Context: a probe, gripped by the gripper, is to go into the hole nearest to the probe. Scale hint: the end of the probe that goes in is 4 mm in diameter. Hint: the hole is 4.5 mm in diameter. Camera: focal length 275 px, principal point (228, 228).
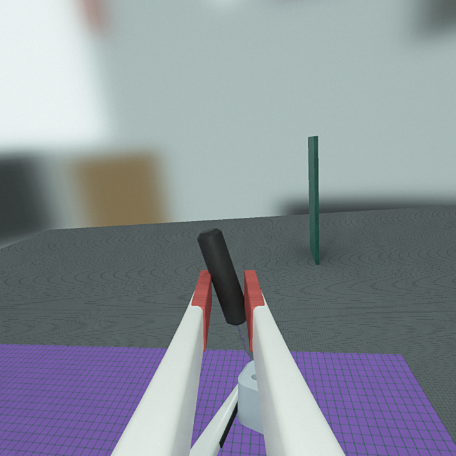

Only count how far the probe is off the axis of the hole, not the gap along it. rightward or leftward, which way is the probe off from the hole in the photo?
leftward
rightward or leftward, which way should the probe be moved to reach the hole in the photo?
rightward
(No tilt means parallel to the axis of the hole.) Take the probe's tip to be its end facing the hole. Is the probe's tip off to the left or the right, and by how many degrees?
The right, 18.5°
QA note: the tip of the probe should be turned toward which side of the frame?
Left
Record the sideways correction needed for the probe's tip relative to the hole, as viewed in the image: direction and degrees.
Left, 18.5°
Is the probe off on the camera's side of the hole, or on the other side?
the camera's side
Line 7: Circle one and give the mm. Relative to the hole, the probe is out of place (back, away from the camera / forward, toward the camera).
Forward, toward the camera, 2.8 mm
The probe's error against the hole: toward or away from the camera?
Toward
